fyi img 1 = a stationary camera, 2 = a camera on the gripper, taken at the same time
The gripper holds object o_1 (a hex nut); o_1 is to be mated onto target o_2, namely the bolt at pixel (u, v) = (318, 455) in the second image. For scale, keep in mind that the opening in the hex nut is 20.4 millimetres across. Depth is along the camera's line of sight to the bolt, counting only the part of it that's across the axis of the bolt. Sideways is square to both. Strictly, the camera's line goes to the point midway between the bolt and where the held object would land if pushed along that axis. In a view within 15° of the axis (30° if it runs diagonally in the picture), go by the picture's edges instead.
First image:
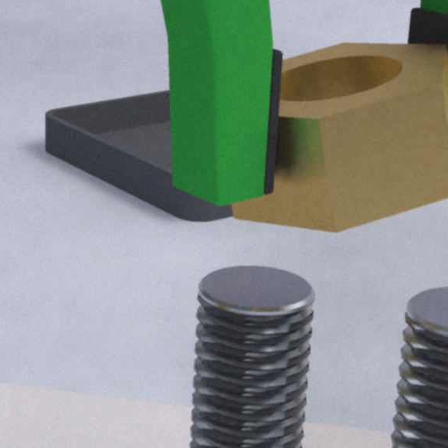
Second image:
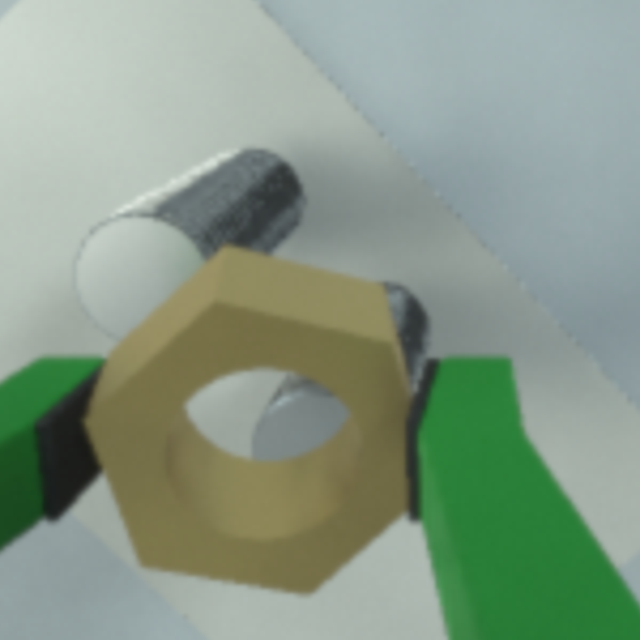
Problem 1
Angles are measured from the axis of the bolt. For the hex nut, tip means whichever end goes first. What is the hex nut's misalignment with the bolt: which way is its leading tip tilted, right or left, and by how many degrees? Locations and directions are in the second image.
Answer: Left, 13 degrees
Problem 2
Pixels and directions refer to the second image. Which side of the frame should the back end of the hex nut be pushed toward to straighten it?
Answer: Left
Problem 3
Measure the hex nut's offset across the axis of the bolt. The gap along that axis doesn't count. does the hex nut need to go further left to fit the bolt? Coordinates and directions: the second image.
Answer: no
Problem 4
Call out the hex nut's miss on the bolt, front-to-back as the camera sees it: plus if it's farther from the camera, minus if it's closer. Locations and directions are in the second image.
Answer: -15.8 mm
